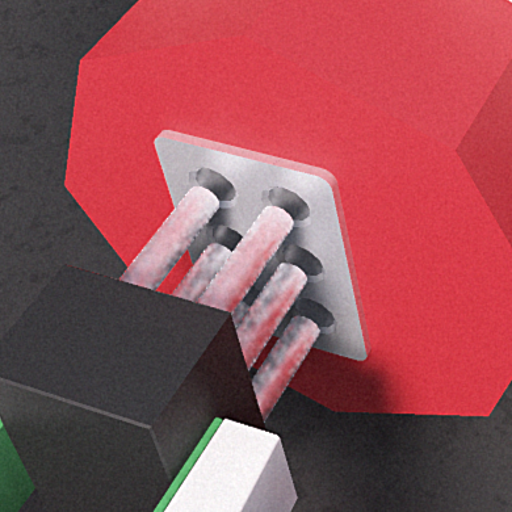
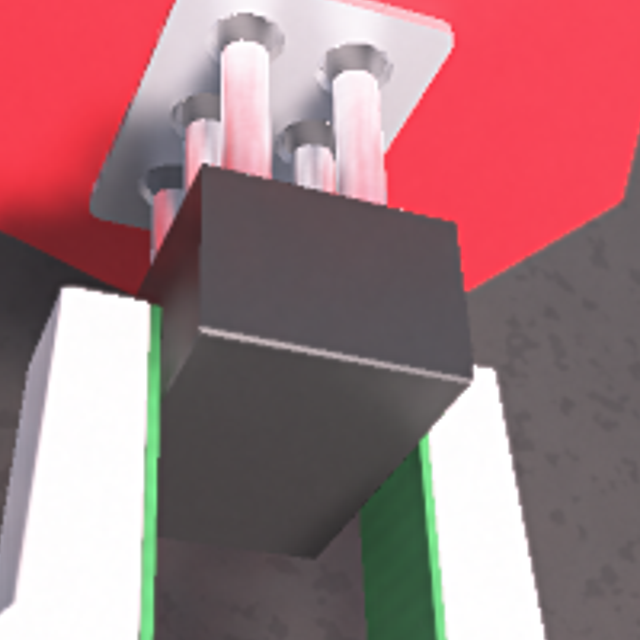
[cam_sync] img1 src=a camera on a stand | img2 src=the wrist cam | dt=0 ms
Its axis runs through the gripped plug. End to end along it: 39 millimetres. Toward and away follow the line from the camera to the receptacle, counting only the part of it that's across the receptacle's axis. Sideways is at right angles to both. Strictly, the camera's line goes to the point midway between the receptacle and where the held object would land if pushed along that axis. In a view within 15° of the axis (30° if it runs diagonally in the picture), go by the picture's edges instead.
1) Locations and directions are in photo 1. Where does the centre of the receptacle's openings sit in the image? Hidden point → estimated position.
(264, 253)

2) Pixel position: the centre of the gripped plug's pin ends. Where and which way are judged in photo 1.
(256, 264)

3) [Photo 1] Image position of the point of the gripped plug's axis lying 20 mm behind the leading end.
(181, 370)

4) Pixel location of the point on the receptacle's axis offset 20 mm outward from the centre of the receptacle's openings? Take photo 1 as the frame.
(191, 358)

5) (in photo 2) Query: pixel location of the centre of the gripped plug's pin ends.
(259, 146)

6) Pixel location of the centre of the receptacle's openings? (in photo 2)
(260, 131)

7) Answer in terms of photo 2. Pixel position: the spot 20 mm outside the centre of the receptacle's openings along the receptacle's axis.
(263, 279)

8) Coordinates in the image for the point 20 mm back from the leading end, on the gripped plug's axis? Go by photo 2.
(262, 297)

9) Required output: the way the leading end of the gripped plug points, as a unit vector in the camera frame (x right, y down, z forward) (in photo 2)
[-0.04, -0.83, 0.55]

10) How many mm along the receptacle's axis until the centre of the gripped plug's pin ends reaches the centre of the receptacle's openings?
2.2 mm

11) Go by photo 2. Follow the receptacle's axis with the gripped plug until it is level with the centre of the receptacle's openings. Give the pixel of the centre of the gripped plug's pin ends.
(259, 131)

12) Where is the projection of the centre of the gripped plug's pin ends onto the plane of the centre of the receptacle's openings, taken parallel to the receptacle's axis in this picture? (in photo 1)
(264, 253)

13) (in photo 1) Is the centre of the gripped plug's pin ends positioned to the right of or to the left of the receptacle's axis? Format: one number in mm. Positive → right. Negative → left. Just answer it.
-0.1
